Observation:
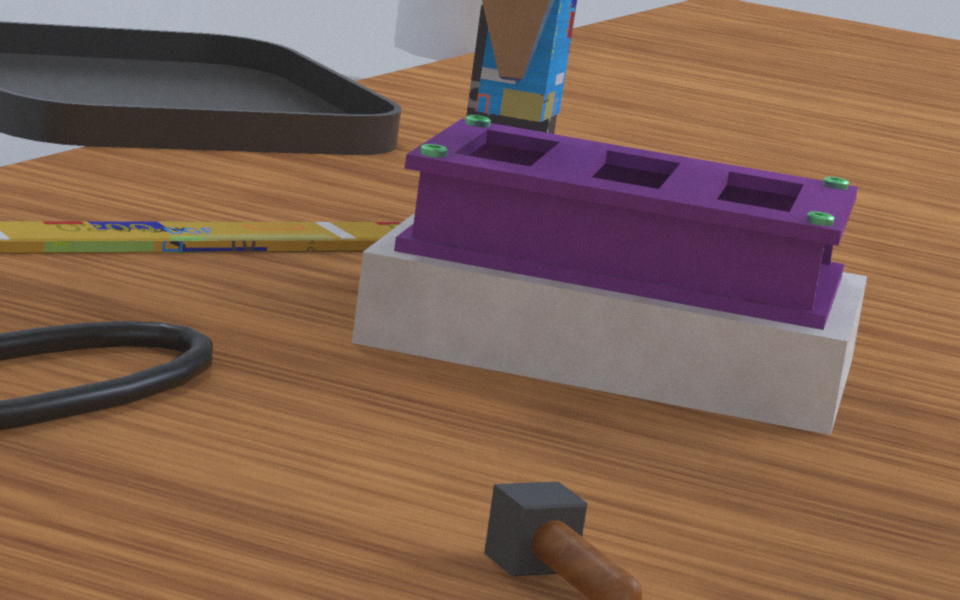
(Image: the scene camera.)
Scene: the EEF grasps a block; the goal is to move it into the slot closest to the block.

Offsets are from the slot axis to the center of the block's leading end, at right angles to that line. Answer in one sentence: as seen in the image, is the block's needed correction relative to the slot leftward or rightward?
Its needed correction is leftward.
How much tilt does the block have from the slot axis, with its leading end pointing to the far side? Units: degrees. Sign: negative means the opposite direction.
-5
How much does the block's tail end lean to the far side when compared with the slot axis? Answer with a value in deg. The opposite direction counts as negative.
5
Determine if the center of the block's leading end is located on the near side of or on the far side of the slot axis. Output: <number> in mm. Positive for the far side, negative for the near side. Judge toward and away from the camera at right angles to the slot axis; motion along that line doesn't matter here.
1
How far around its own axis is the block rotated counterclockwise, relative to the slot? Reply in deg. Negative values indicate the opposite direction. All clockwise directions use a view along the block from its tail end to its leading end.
3
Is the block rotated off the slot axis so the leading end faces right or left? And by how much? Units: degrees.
1° left
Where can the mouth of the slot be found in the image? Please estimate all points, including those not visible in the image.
(508, 147)
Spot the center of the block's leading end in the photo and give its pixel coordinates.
(518, 112)
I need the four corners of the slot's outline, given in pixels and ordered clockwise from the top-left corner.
(453, 153), (487, 129), (559, 142), (530, 166)
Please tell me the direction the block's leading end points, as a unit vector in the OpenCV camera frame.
[-0.15, 0.97, 0.17]
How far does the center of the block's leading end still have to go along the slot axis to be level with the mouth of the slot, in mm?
9 mm
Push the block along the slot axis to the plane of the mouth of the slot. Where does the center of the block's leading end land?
(513, 147)
